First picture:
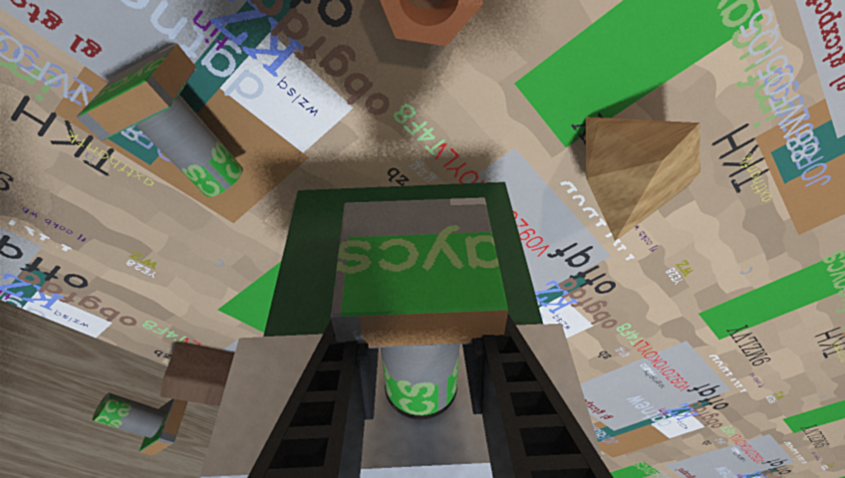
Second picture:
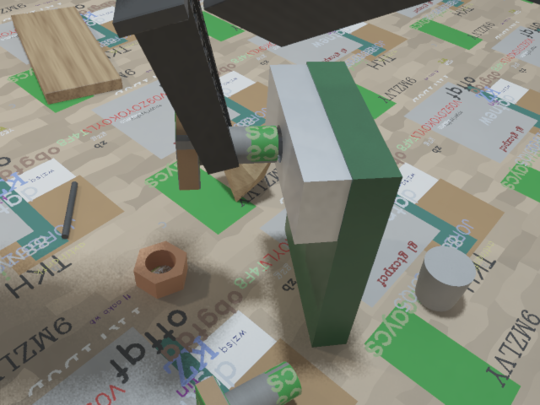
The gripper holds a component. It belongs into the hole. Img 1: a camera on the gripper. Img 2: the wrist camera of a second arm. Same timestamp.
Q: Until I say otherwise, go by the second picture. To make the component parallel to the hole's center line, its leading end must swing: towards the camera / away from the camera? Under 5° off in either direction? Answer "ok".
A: ok
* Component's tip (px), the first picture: [421, 380]
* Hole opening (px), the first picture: [421, 384]
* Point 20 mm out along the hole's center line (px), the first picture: [419, 344]
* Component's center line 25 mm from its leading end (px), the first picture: [419, 327]
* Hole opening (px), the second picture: [279, 143]
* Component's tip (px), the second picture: [275, 143]
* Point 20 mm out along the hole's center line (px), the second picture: [242, 145]
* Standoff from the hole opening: 2 mm
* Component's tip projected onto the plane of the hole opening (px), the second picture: [279, 143]
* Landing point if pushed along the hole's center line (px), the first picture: [421, 384]
